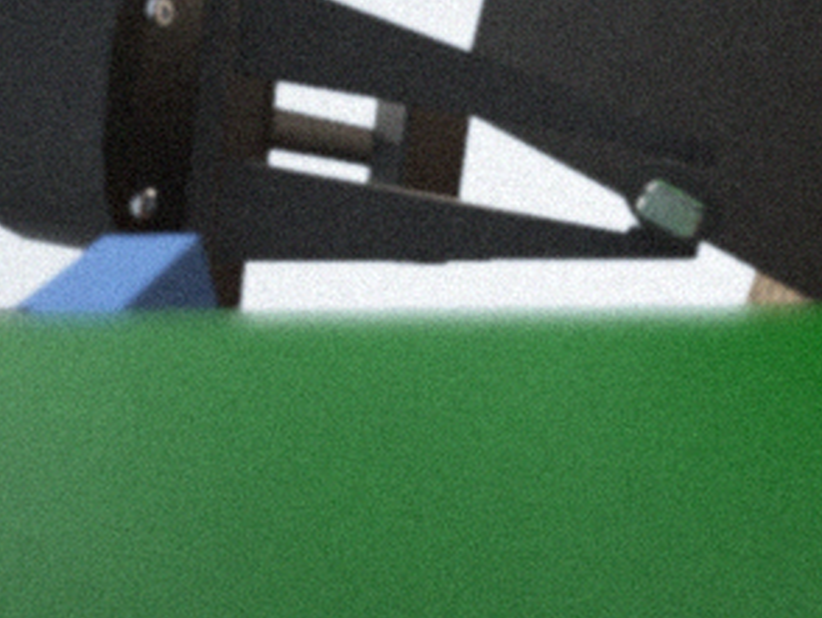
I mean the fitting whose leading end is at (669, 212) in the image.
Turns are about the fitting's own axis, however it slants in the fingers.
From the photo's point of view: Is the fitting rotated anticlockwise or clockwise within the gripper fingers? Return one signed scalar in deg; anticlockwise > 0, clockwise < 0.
-19
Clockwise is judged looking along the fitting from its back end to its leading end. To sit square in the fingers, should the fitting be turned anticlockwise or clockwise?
Clockwise
